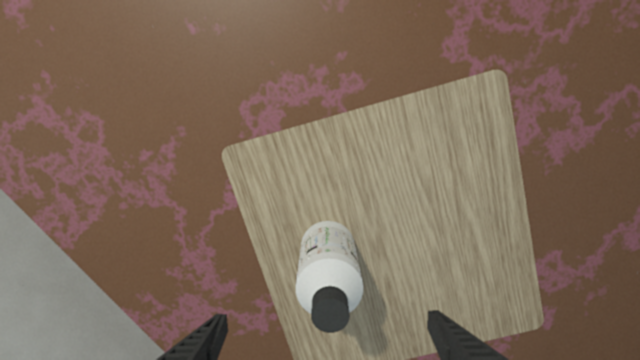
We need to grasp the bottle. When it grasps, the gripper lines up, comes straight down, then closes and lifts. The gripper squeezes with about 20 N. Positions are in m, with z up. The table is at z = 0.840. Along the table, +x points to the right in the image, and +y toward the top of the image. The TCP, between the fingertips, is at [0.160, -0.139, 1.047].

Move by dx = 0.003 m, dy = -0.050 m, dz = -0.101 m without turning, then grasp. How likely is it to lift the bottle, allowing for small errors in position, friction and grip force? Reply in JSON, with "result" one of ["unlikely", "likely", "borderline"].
{"result": "borderline"}
